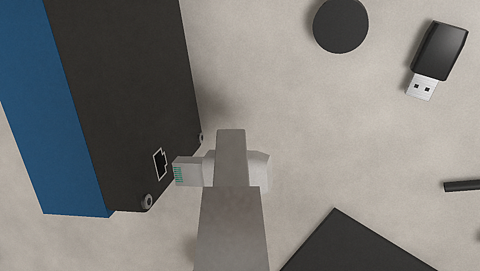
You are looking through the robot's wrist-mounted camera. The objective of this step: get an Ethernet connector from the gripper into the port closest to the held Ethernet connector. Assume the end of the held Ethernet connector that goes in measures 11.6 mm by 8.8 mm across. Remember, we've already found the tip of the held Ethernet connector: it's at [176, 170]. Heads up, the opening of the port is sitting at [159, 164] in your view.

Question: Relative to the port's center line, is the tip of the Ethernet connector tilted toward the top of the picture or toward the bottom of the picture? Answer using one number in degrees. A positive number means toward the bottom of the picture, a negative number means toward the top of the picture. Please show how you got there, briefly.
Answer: Tip at [176, 170]
30 mm back along its center line: [240, 173]
If it were straight, that would be at [240, 172]
The difference has a component of 0.7 px toward the bottom of the picture
At about 2.33 px/mm, that's 0.7 / 2.33 = 0.3 mm
Its back end leans asin(0.3 / 30) = 1° that way, so its tip points toward the top of the picture
=> -1

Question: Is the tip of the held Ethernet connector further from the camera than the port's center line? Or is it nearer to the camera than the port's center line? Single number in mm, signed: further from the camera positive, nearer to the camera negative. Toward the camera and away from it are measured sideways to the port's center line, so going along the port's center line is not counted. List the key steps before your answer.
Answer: Tip at [176, 170], port at [159, 164]
Gap along the axis ≈ 11.8 mm
Pushed straight in, it lands at [152, 170]
Its miss has a component of 6.7 px nearer to the camera
Scale that way ≈ 1.05 px/mm
Offset = 6.7 / 1.05 = 6.4 mm
=> -6.4
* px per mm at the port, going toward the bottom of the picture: 2.1
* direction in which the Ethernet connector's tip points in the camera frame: [-0.97, -0.01, 0.26]
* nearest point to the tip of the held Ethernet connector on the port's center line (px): [182, 164]
